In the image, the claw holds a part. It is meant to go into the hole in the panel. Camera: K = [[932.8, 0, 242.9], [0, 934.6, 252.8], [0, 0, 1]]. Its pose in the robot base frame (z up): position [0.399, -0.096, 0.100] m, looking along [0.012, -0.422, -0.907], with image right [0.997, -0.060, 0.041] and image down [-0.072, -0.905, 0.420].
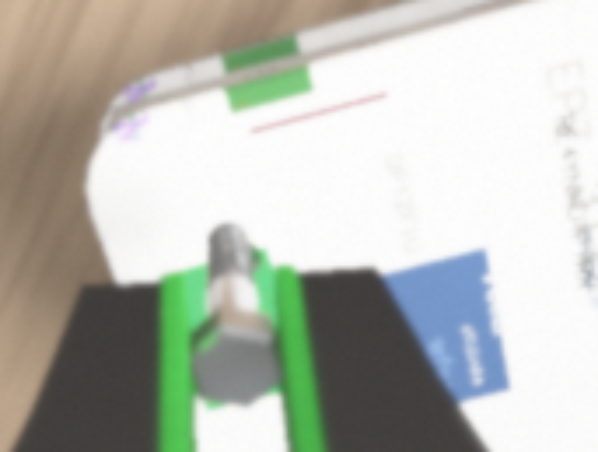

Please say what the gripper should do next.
Shift the part 1 mm right and 6 mm away from the camera. Then guide it straight in.
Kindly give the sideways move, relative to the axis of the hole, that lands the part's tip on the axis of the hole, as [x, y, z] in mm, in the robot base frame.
[1.0, -5.7, 0.0]
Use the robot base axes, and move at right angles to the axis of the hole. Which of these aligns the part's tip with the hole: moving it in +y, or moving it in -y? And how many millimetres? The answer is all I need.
-y, 6 mm
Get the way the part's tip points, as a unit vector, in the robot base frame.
[0.00, 0.00, -1.00]
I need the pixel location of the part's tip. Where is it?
[227, 239]
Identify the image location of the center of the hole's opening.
[239, 259]
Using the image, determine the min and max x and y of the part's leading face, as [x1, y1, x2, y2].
[205, 219, 249, 259]
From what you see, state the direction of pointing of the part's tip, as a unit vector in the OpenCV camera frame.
[-0.04, -0.42, 0.91]
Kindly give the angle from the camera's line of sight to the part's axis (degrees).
24°
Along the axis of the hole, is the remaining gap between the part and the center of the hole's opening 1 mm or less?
No
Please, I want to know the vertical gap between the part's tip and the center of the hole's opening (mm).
8 mm
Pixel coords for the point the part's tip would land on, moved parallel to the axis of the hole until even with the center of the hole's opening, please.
[225, 207]
